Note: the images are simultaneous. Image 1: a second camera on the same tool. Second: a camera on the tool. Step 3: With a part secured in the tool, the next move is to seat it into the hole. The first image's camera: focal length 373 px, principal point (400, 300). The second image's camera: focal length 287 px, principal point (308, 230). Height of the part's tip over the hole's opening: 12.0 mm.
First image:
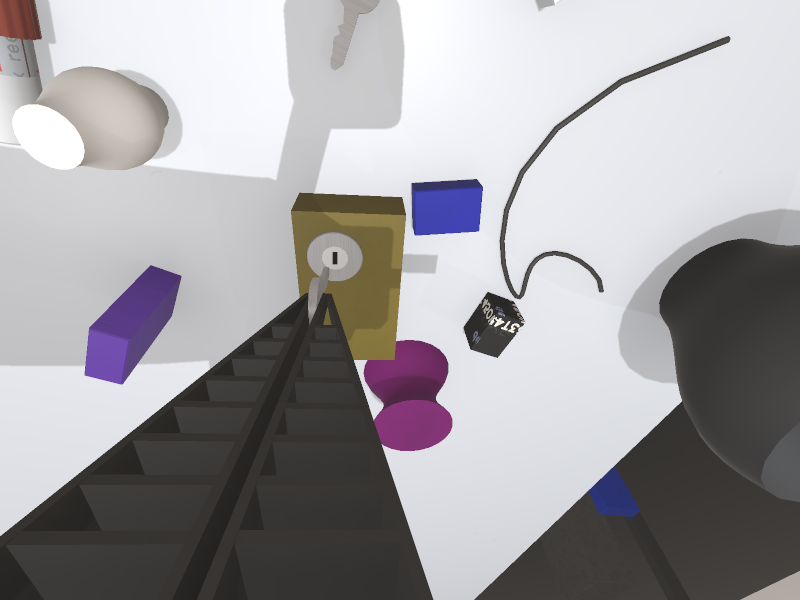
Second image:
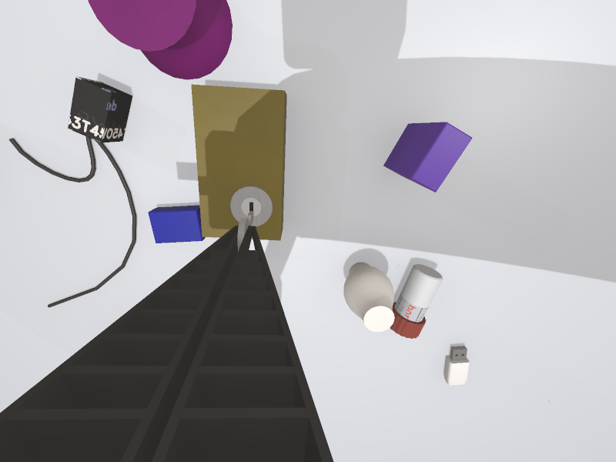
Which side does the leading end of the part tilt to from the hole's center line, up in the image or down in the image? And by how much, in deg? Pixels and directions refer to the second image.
up, 7 degrees

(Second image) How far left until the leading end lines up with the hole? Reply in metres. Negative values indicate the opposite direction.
+0.0025

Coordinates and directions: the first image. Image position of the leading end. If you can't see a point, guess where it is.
(327, 271)

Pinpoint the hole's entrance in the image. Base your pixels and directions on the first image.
(335, 258)

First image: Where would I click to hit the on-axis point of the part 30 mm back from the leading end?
(316, 301)

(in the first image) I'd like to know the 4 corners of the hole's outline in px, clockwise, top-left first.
(332, 251), (337, 251), (337, 264), (332, 264)

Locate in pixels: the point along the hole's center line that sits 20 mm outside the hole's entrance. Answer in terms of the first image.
(331, 280)

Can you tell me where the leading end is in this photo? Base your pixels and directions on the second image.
(252, 212)

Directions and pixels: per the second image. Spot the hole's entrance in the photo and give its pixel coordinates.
(251, 207)

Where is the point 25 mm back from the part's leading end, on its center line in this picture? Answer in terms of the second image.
(245, 231)

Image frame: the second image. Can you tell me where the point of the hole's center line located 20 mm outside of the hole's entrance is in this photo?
(245, 216)

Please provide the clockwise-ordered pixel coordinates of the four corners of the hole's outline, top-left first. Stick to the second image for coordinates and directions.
(249, 201), (253, 202), (253, 212), (249, 212)

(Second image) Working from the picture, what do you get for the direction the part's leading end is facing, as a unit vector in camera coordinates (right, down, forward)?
[-0.04, -0.46, 0.89]

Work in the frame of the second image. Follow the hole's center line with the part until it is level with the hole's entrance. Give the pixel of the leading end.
(255, 207)

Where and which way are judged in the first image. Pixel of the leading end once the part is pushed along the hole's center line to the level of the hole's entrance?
(329, 258)
